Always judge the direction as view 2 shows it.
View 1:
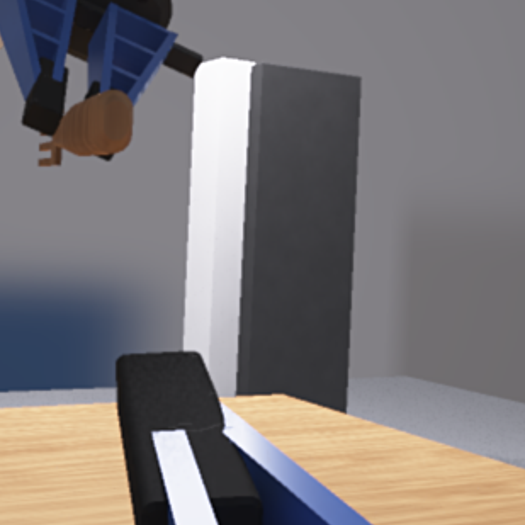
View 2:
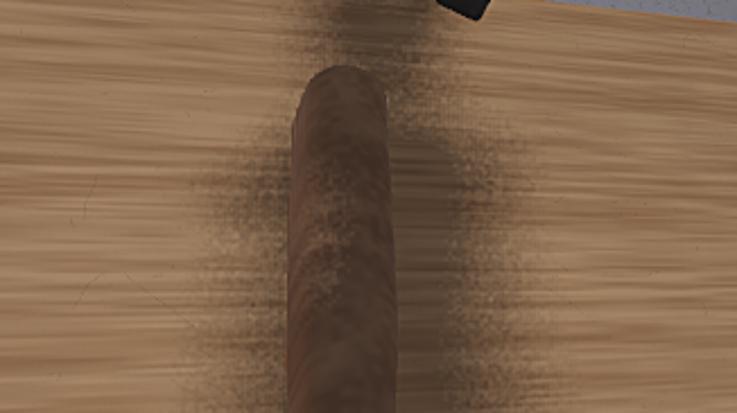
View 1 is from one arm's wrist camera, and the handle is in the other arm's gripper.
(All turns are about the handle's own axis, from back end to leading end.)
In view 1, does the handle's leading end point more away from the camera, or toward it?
Toward
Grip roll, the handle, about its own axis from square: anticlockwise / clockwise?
Clockwise
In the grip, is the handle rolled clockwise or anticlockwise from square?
Clockwise
